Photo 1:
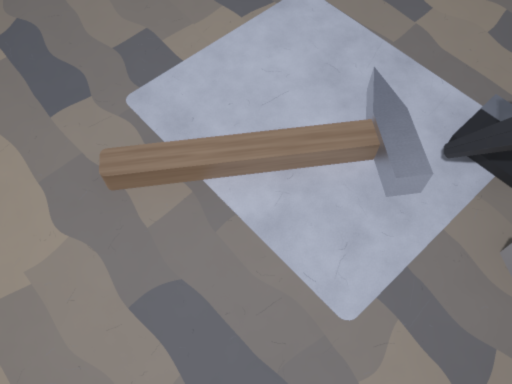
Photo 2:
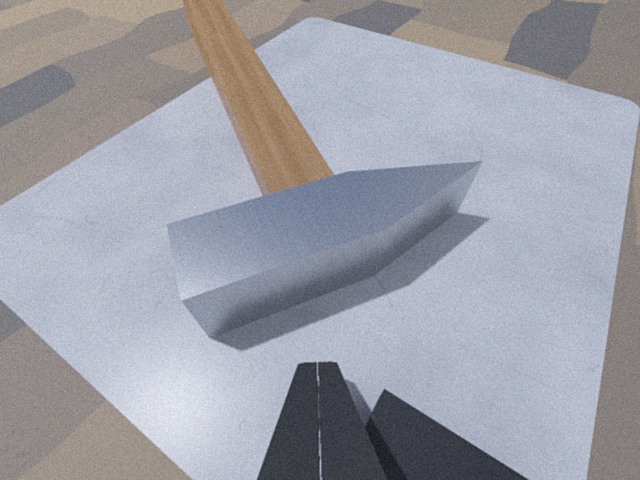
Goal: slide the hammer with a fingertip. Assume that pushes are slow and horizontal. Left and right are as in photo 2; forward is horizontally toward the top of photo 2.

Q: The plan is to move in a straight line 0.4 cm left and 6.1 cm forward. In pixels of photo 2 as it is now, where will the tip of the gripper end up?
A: (307, 221)

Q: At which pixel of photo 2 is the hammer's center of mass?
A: (302, 213)

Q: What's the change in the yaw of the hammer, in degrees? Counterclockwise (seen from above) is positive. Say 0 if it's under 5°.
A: 0

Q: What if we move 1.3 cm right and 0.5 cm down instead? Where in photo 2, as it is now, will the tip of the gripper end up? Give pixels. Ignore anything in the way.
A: (355, 373)

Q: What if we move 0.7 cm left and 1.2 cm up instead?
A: (293, 357)

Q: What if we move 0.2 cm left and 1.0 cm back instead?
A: (312, 401)
